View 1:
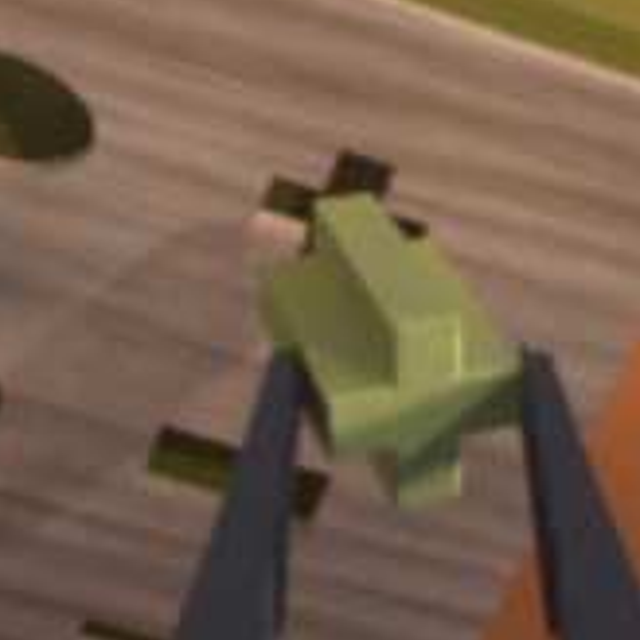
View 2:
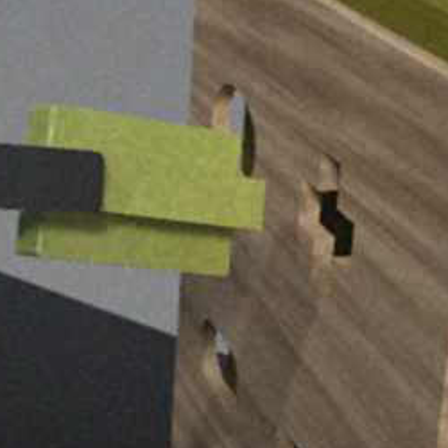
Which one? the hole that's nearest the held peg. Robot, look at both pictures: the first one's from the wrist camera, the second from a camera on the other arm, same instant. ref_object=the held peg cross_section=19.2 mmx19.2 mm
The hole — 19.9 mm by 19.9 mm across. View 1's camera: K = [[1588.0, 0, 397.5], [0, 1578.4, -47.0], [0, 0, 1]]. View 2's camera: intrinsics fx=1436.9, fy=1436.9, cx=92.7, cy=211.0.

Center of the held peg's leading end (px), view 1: (344, 275)
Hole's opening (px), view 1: (342, 223)
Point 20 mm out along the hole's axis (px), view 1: (330, 326)
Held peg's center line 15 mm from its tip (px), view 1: (382, 339)
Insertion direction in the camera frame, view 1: [0.03, -0.40, 0.91]
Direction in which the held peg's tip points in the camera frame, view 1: [-0.29, -0.24, 0.92]
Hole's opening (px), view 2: (325, 223)
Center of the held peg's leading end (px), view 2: (223, 205)
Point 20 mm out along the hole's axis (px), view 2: (187, 230)
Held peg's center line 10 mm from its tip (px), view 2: (162, 197)
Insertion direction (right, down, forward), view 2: [0.98, -0.05, 0.21]
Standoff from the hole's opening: 15.2 mm
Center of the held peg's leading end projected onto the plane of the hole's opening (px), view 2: (327, 200)
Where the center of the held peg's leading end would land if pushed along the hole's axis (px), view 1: (352, 200)
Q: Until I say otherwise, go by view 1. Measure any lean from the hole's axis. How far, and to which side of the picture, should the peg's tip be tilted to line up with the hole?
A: 18° to the right
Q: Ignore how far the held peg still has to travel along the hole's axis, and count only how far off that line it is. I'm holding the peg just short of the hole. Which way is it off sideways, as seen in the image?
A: Right.
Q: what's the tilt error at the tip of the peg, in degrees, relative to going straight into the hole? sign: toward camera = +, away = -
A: -11°
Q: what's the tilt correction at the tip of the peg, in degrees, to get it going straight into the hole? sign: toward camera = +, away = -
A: +11°
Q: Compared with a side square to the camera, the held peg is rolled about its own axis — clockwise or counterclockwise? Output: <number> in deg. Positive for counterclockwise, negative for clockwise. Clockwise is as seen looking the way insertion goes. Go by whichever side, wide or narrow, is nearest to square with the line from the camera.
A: -26
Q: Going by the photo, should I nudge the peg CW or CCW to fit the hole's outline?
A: Nudge it 20° CW.
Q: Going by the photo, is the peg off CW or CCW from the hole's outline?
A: It's off 20° CCW.
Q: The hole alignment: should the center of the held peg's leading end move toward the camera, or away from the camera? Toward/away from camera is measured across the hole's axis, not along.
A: Away
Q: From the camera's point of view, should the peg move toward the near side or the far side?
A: Toward the far side.
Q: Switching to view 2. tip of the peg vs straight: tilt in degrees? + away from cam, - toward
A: +19°
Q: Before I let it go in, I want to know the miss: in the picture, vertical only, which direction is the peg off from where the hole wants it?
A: Up
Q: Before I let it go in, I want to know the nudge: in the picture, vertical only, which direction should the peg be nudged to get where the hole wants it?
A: Down
